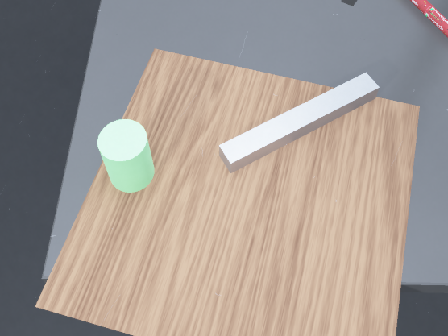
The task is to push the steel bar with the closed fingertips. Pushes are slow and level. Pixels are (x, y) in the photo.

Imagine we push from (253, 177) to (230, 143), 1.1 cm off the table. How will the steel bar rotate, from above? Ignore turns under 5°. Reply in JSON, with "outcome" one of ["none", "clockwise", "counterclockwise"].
{"outcome": "clockwise"}
